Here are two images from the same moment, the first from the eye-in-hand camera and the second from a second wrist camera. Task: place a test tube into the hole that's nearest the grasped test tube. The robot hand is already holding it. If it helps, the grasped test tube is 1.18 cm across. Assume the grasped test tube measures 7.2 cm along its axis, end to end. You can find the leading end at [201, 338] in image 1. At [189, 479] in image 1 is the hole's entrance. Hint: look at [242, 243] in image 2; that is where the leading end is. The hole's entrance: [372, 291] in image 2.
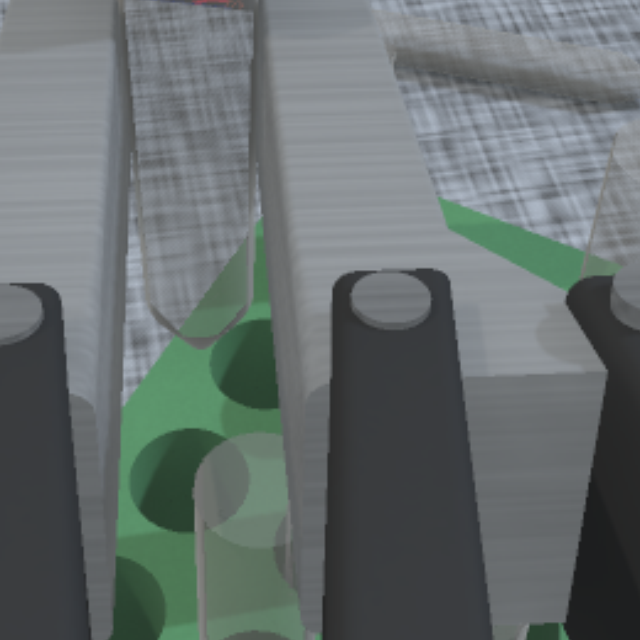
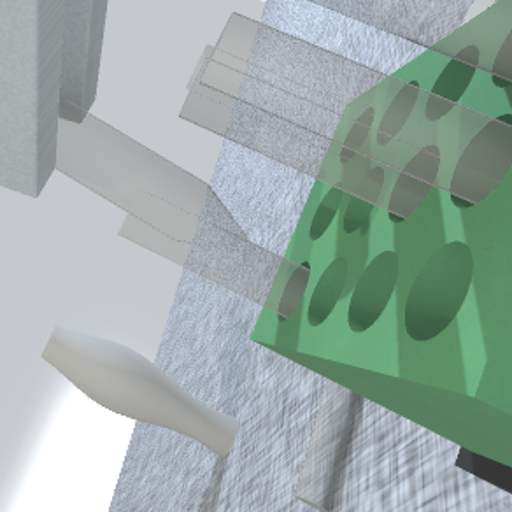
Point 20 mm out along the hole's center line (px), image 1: [185, 378]
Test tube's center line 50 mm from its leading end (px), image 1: [190, 54]
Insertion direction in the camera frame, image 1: [-0.02, 0.74, 0.67]
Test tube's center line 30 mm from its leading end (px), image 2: [96, 155]
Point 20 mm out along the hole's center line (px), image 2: [255, 235]
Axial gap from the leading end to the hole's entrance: 20 mm
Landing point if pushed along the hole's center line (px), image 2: [355, 297]
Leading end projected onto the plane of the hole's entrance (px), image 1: [203, 440]
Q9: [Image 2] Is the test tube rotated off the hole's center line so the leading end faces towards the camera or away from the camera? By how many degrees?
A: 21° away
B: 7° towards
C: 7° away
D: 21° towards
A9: C
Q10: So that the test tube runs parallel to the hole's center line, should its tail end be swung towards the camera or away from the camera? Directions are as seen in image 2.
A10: Away
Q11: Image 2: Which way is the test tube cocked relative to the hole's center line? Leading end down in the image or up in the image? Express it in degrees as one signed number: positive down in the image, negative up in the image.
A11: 6
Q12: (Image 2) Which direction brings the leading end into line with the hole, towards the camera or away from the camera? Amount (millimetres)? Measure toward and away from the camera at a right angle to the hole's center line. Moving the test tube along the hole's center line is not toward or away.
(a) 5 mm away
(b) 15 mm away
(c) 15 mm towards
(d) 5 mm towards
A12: d
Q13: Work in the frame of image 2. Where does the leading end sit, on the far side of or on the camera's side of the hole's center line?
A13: Far side
